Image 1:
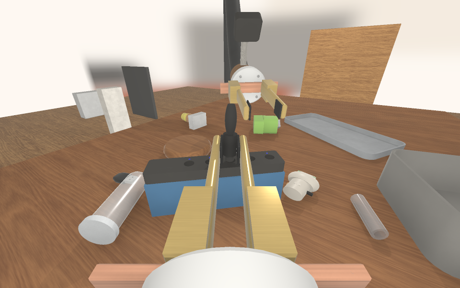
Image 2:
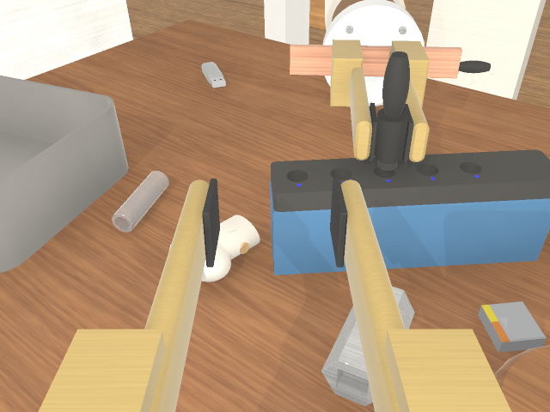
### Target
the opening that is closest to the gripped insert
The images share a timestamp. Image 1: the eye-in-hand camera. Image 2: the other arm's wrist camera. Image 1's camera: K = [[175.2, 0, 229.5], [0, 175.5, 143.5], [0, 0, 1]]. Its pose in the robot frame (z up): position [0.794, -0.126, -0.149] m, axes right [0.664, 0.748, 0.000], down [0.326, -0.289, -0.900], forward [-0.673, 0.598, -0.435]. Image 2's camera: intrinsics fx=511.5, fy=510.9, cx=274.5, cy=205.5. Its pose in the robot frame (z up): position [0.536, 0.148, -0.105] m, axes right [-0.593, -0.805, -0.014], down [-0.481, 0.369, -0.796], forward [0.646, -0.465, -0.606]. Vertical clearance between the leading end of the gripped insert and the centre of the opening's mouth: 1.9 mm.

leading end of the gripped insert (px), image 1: x=229, y=159
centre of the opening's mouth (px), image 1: x=230, y=160
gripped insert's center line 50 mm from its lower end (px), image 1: x=231, y=112
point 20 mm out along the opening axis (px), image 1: x=230, y=143
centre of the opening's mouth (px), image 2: x=384, y=171
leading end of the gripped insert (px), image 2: x=387, y=165
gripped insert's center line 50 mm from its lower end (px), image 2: x=397, y=71
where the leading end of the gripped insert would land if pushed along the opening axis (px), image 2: x=386, y=168
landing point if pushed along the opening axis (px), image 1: x=229, y=161
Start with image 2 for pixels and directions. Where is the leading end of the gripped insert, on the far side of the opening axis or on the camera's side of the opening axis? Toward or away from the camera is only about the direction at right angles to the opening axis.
far side
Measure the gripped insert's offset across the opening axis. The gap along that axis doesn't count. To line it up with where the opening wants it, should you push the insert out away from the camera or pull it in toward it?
Pull in
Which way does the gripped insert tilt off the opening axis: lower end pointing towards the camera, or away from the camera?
away
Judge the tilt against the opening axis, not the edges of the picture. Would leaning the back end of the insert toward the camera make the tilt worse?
Yes
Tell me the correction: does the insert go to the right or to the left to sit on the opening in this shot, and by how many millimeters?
To the left, 0.8 millimeters
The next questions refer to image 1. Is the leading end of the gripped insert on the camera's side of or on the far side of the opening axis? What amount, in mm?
camera's side, 2.7 mm
